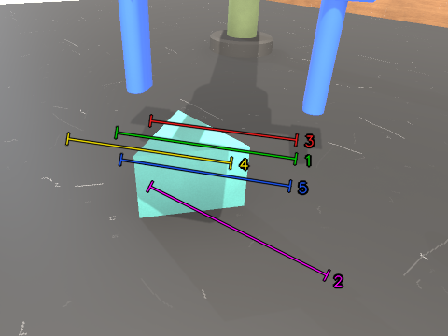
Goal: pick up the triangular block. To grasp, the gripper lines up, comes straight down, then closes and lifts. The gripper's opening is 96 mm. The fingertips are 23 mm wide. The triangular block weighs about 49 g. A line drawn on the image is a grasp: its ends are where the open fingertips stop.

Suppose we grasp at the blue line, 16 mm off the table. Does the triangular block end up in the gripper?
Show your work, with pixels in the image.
Open fingertips: (120, 159) and (289, 186)
Way in: clear.
The fingers overlap it by 21 mm from their tips.
Width at the pads: 49 mm
Once gripped, the pads press on it head-on.
Weight: about 49 g
Center of mass: (187, 165), 7 mm horizontally from the middle of where it's gripped
The pads can hold that.
Answer: Yes
